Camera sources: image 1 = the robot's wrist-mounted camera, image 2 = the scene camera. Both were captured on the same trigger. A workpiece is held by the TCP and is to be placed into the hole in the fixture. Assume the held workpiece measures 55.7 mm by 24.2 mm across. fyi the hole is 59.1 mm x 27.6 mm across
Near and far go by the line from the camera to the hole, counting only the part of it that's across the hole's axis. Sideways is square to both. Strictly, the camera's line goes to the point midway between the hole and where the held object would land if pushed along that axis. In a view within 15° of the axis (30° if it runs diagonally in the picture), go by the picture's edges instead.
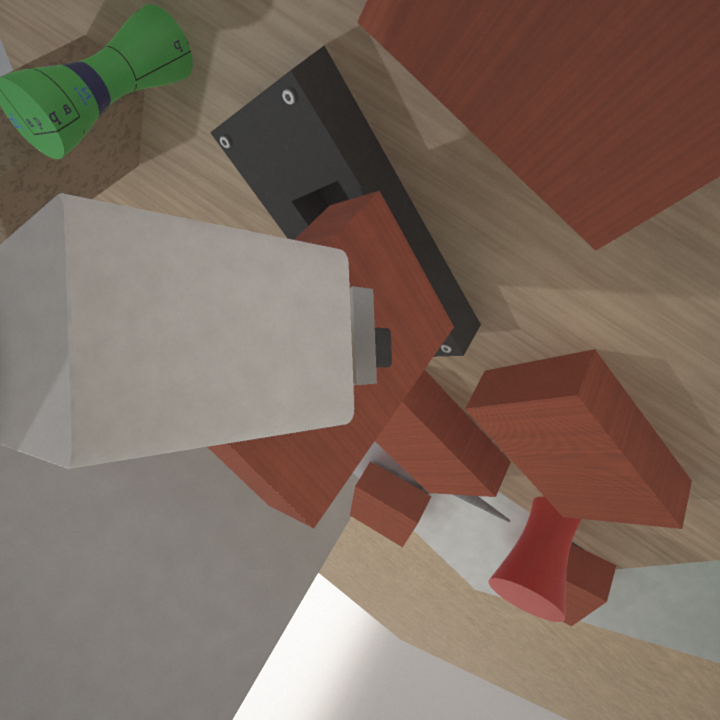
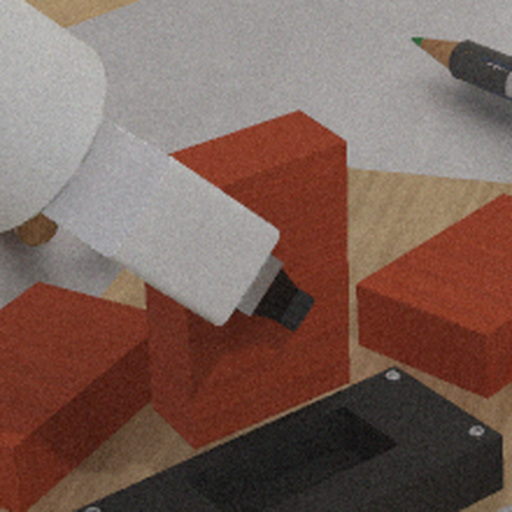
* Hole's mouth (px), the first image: (356, 256)
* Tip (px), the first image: (393, 267)
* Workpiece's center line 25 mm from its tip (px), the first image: (353, 314)
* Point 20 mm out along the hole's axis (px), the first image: (329, 289)
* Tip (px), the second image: (252, 396)
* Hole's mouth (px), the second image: (292, 461)
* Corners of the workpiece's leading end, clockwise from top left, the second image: (153, 409), (305, 346), (349, 383), (195, 450)
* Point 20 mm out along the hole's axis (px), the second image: (289, 404)
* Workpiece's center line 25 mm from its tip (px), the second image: (249, 327)
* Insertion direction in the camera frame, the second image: [0.05, 0.92, 0.38]
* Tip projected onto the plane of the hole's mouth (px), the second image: (254, 423)
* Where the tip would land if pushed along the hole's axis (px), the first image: (406, 251)
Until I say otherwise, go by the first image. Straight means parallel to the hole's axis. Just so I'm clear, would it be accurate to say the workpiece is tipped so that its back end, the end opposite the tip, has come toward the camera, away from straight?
No
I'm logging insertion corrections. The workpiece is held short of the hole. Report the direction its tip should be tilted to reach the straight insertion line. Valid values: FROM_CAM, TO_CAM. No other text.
FROM_CAM
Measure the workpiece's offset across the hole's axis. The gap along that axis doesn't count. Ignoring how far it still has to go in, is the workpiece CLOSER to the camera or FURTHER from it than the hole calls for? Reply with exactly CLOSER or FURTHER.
CLOSER
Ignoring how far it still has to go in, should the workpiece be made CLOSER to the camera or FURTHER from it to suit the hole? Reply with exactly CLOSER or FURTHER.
FURTHER
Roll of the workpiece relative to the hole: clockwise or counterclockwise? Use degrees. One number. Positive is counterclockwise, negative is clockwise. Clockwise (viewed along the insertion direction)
-1.9
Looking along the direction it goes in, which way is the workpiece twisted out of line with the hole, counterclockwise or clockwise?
It's twisted 1.9° clockwise out of line.
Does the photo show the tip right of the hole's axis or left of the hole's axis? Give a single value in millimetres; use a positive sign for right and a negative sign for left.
13
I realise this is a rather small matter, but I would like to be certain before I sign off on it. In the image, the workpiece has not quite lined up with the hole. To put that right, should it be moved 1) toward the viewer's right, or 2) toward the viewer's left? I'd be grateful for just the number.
2
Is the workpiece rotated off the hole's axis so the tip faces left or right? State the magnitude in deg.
2.5° right
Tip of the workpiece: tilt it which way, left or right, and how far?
2.5° to the left
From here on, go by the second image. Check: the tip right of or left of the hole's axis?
Left
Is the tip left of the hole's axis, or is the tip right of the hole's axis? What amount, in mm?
11 mm left
